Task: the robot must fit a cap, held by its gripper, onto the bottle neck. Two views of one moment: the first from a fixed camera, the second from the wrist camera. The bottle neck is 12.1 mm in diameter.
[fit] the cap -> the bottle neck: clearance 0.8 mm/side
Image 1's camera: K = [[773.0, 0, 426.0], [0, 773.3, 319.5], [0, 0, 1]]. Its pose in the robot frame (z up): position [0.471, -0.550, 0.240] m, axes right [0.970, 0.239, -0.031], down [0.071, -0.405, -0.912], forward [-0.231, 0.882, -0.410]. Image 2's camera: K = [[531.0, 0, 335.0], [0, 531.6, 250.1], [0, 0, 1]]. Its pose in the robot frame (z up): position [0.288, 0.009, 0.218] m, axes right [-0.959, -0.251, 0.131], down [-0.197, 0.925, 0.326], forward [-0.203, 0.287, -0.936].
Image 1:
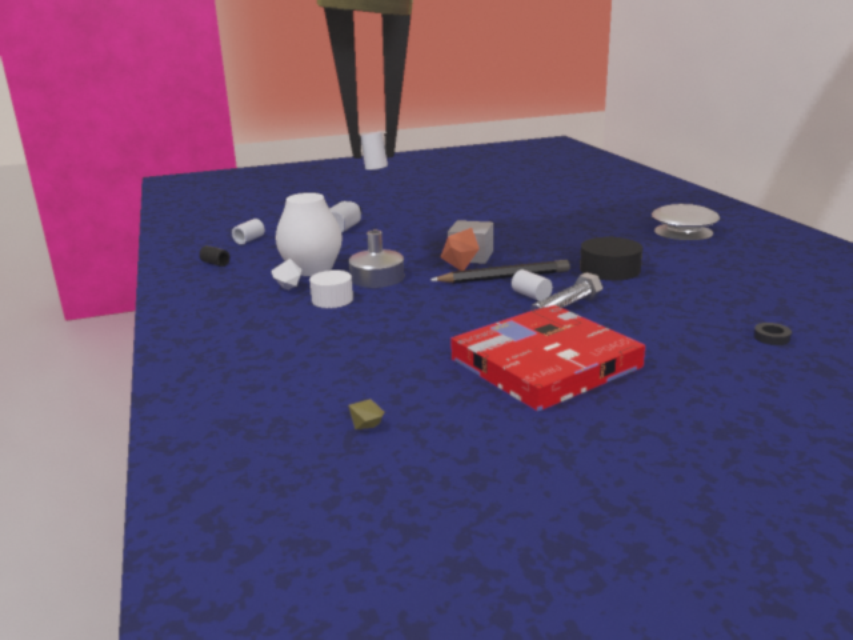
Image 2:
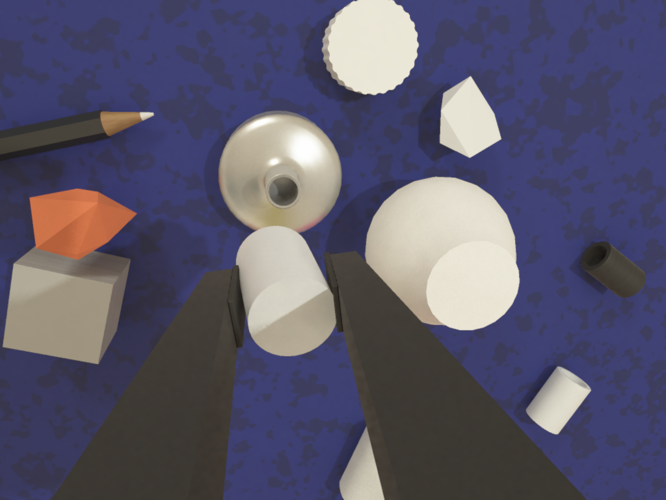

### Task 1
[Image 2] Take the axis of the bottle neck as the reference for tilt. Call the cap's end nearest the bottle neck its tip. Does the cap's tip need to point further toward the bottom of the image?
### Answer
Yes
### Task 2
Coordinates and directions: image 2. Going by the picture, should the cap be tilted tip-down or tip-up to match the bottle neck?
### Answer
tip-down
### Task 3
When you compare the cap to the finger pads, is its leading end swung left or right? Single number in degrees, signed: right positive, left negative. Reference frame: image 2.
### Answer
-8
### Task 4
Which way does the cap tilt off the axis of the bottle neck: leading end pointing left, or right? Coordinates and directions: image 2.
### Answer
Left
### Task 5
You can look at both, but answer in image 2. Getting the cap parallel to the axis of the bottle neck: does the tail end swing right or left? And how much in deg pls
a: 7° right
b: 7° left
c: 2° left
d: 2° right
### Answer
b
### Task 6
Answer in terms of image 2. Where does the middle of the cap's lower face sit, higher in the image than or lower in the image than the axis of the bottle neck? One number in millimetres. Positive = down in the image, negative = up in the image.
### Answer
+4.8
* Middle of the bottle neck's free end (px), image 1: [374, 232]
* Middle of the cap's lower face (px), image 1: [376, 167]
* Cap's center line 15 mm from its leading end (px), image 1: [373, 149]
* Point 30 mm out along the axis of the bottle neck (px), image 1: [372, 197]
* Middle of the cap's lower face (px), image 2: [273, 260]
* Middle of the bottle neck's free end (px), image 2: [283, 191]
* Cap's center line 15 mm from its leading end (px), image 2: [283, 288]
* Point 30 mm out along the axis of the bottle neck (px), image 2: [287, 214]
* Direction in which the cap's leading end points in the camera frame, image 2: [-0.25, -0.41, 0.88]
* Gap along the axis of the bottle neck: 54.1 mm
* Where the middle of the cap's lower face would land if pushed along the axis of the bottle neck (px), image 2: [270, 205]
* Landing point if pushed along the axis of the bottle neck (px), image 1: [380, 230]
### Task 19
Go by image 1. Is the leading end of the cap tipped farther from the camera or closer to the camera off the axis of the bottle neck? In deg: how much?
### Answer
6° closer
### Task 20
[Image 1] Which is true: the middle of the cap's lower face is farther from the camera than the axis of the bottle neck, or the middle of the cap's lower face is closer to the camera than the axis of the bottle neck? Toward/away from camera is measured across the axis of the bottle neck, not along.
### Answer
Farther
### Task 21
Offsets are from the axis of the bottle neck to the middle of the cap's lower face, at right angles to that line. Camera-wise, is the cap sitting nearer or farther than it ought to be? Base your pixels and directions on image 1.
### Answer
farther
